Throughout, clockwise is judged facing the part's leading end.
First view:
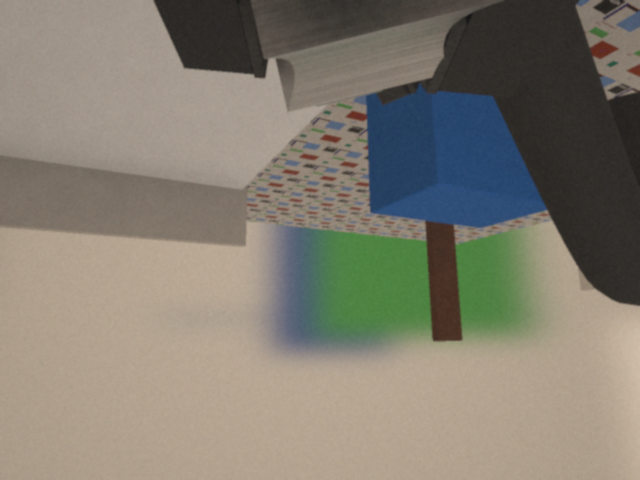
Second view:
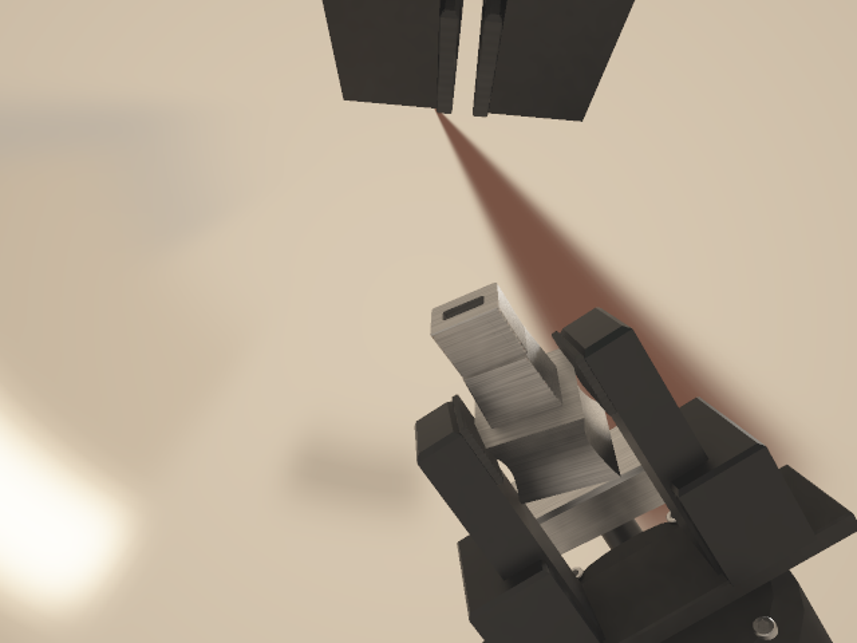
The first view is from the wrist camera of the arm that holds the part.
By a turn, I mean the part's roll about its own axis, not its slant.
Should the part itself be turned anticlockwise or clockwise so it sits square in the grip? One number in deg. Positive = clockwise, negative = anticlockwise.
-18
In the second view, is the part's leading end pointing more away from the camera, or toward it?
toward
